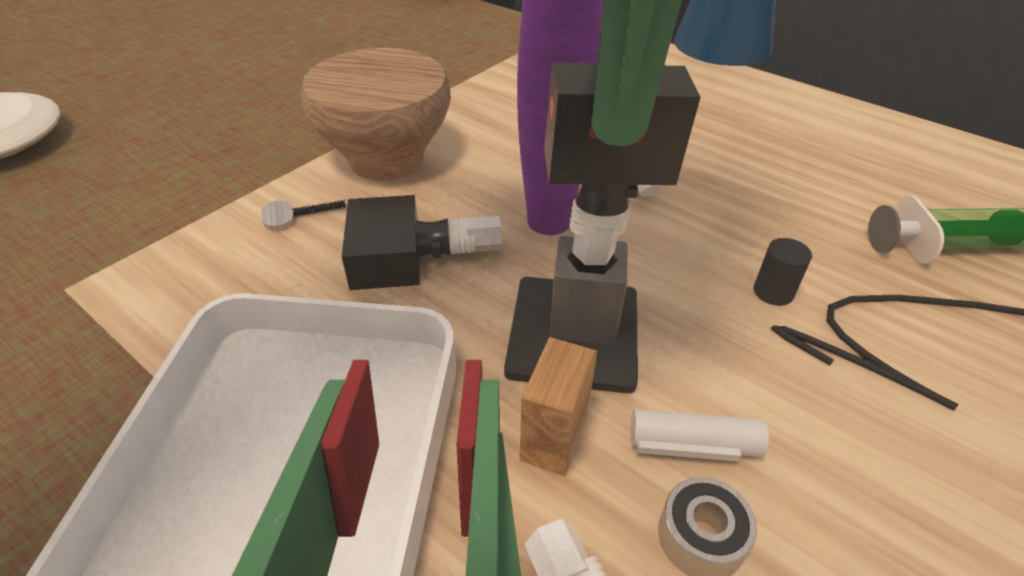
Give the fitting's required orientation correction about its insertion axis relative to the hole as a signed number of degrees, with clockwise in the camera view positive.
10°
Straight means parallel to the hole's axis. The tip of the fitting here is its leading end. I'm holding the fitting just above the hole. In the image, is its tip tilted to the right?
No
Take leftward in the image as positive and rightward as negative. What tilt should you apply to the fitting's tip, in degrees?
-2°
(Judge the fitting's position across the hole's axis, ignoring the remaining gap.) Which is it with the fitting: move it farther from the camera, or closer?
Move it closer to the camera, 2.0 mm.
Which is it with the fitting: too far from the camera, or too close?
Too far from the camera, 2.0 mm.
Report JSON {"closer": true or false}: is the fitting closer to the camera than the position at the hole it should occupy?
{"closer": false}
